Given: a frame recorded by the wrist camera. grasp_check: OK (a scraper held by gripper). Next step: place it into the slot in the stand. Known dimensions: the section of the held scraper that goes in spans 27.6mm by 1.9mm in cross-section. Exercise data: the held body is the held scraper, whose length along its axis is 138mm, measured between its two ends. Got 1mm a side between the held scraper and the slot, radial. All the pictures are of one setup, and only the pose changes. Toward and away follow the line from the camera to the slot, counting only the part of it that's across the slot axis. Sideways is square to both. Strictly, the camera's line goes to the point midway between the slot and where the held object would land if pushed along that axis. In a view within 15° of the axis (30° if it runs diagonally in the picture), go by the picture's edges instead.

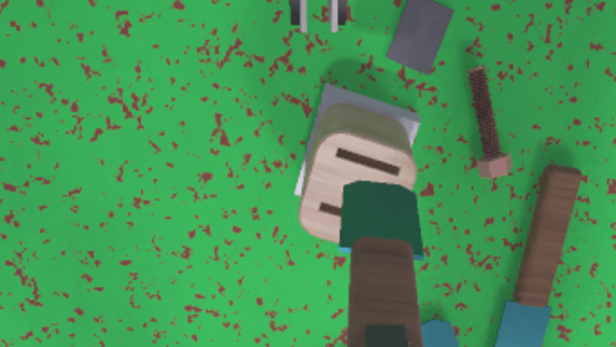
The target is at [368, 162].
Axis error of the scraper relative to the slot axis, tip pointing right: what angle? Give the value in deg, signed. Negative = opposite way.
2
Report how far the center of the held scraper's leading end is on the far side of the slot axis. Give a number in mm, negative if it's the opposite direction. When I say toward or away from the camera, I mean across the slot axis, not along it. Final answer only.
-7.0
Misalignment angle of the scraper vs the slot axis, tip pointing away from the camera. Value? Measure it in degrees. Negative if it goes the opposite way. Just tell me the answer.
-4
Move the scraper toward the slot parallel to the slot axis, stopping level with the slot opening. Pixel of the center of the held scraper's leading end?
[374, 145]
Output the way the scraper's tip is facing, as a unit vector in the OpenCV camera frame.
[0.01, -0.57, 0.82]

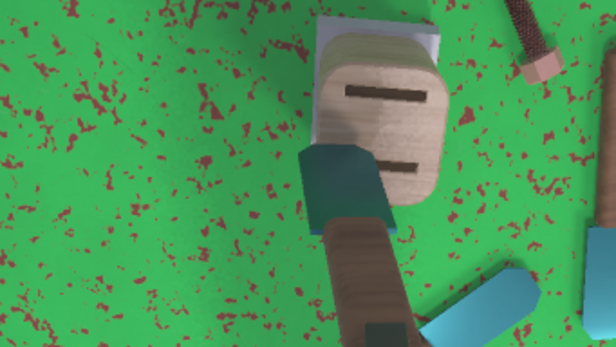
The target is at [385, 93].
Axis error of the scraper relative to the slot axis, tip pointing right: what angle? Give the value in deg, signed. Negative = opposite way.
-4
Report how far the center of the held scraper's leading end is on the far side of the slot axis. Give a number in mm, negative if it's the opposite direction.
15.5
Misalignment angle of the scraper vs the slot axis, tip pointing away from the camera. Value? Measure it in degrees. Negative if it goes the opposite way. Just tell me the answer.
-10
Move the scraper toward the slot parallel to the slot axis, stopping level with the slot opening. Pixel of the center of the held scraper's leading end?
[333, 144]
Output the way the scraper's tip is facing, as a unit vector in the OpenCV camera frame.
[-0.14, -0.66, 0.74]

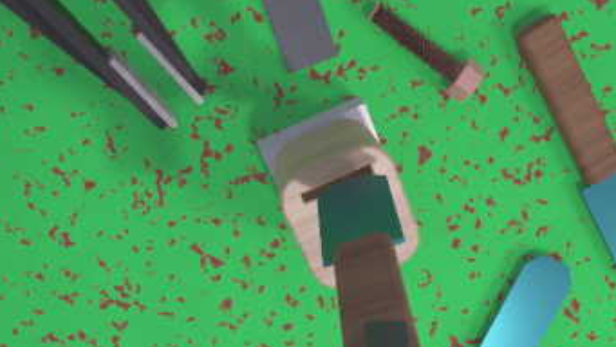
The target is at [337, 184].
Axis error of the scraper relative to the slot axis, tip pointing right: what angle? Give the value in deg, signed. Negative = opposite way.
6
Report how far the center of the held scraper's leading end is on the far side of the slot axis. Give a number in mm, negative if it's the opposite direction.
0.0
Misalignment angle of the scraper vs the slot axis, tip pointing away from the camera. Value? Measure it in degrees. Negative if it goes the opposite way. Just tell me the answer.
-6
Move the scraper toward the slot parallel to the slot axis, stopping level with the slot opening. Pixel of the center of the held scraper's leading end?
[349, 178]
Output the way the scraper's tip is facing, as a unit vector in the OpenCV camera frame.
[-0.08, -0.57, 0.82]

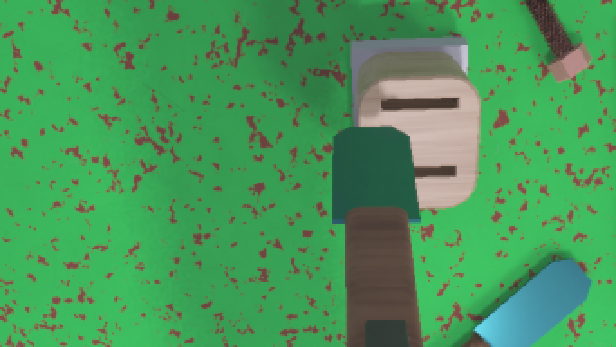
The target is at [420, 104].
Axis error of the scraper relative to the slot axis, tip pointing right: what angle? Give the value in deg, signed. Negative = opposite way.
-1
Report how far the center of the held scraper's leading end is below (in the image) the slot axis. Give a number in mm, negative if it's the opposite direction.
4.5
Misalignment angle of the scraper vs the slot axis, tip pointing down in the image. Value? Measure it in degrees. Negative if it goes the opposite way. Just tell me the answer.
-14
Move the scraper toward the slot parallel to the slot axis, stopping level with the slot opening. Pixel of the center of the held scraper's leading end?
[369, 116]
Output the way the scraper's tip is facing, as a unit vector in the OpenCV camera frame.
[-0.02, -0.70, 0.71]

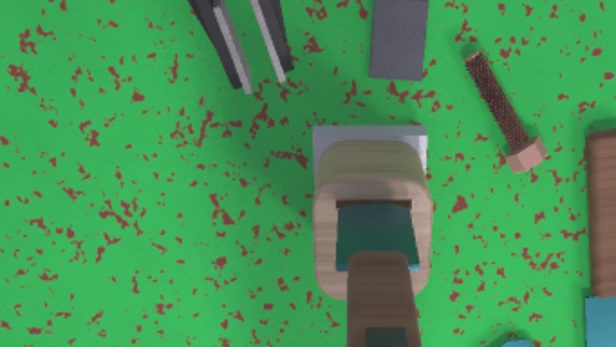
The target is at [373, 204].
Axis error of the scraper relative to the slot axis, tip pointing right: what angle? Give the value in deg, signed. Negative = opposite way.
0
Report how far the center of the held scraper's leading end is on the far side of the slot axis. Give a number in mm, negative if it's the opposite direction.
0.0
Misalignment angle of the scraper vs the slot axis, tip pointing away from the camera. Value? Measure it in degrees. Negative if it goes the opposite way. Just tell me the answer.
0
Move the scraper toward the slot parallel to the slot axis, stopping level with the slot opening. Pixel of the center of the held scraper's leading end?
[373, 204]
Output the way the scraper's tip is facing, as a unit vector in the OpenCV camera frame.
[-0.01, -0.51, 0.86]

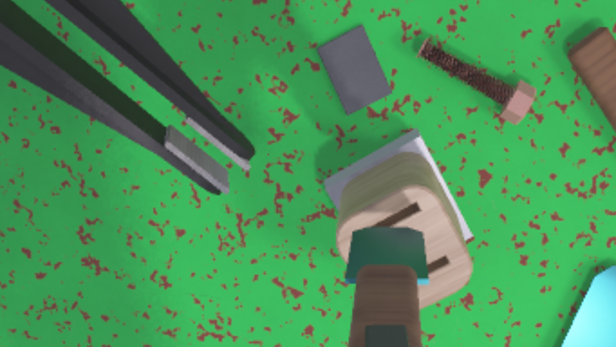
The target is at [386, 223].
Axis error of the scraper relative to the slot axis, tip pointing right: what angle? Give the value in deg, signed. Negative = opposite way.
1
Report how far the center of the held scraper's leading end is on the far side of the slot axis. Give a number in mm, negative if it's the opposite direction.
-2.3
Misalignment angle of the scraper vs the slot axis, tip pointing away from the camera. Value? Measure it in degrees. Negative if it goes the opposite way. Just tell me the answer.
2
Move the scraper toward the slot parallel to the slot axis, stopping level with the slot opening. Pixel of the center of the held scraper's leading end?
[387, 218]
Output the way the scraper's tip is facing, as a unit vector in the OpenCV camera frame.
[0.04, -0.44, 0.90]

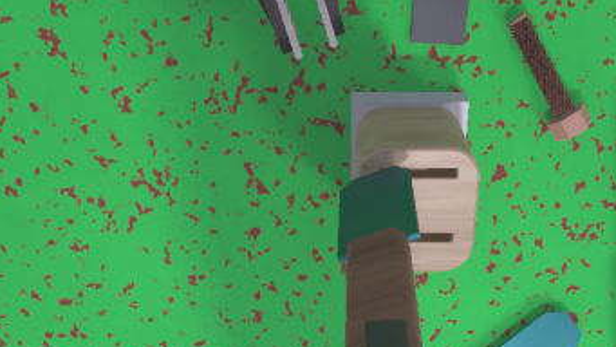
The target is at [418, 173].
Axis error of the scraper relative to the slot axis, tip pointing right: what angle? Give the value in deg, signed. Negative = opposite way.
1
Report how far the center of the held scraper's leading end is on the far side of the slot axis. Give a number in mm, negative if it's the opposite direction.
-3.2
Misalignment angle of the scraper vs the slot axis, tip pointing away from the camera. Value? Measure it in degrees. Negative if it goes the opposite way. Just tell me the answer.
-3
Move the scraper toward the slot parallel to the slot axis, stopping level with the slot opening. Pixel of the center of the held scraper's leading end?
[374, 172]
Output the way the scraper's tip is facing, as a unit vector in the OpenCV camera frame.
[-0.01, -0.59, 0.81]

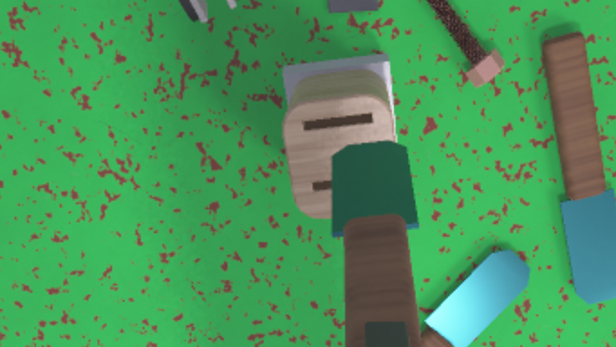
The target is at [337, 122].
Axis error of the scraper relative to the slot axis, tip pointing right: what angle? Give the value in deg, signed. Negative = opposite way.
-1
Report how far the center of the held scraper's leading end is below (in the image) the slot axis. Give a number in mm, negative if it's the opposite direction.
-2.2
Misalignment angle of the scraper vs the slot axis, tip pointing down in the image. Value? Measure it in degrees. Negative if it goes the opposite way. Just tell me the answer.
-11
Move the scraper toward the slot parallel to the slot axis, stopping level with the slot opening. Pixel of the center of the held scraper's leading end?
[366, 116]
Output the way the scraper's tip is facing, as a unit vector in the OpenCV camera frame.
[-0.03, -0.67, 0.75]
